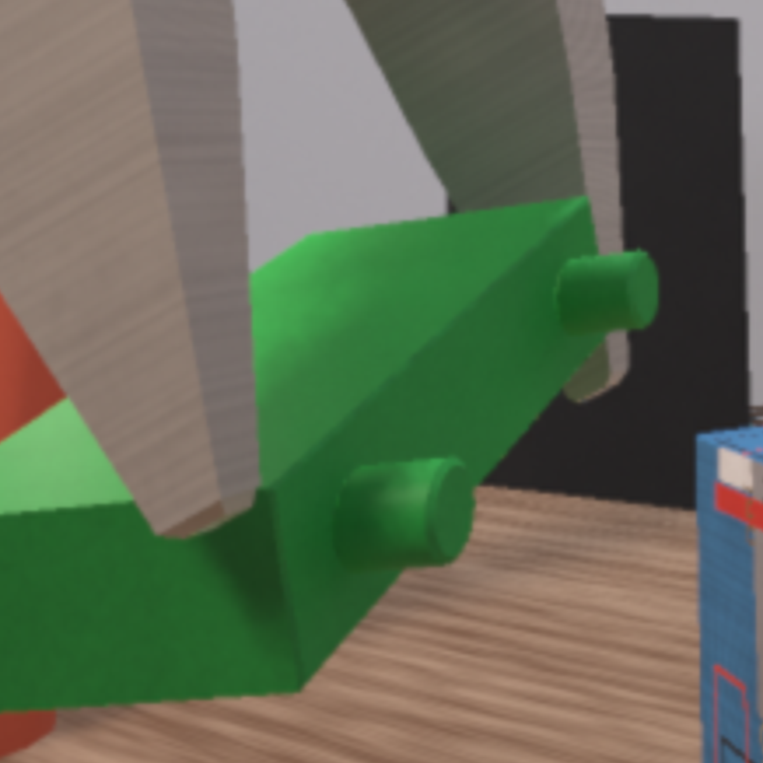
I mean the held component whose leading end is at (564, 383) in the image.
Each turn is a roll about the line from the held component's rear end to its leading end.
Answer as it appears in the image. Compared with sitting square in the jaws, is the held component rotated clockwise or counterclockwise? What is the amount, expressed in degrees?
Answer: 18° counterclockwise
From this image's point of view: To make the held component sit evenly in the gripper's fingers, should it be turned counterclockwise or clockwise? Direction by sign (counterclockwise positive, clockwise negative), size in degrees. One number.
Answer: -18
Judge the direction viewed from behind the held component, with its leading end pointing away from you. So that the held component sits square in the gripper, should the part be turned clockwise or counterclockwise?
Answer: counterclockwise
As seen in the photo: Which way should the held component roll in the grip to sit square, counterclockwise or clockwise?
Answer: clockwise
